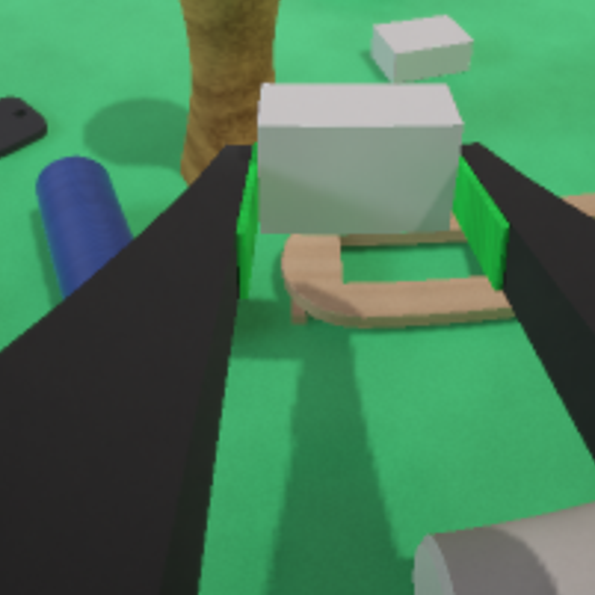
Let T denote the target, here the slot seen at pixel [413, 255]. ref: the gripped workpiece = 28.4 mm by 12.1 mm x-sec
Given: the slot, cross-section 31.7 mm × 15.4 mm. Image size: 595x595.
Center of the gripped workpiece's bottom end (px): (352, 211)
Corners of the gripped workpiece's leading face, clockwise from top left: (263, 188), (435, 187), (448, 232), (260, 235)
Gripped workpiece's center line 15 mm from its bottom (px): (356, 133)
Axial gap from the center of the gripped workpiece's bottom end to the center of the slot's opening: 36.5 mm
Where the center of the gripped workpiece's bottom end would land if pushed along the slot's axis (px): (344, 343)
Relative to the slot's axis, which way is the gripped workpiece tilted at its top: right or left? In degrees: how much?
1° left
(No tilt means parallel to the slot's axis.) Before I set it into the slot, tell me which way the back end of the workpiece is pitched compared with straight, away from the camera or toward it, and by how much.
Away from the camera by 4°
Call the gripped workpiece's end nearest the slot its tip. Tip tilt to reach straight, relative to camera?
4° away from the camera.
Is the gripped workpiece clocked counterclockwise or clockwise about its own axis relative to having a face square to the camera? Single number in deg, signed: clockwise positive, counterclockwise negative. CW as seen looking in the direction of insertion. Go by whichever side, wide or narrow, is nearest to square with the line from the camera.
-6
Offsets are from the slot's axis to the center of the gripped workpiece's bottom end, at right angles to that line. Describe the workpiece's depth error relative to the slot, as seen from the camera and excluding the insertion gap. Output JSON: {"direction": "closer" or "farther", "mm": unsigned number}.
{"direction": "closer", "mm": 26.3}
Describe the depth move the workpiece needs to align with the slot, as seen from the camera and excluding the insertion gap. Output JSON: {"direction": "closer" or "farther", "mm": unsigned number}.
{"direction": "farther", "mm": 26.3}
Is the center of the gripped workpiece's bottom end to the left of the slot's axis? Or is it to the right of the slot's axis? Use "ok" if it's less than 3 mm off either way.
Left
